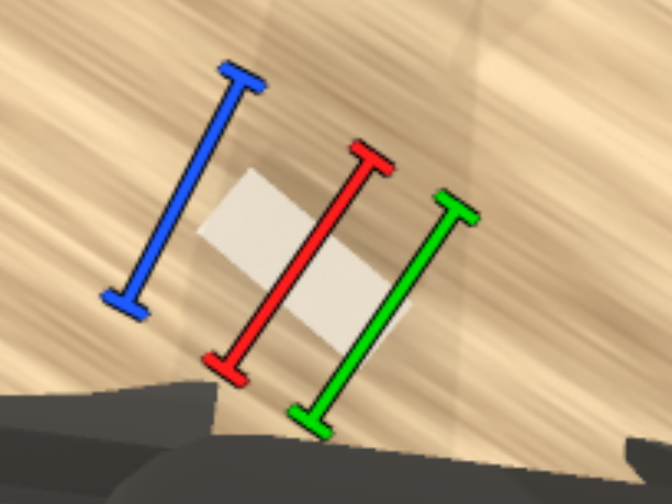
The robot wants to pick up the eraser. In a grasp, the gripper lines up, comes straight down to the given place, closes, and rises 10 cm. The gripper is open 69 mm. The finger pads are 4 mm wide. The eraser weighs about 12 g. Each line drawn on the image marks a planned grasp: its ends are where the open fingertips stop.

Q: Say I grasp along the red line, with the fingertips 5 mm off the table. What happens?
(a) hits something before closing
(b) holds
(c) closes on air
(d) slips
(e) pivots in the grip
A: b
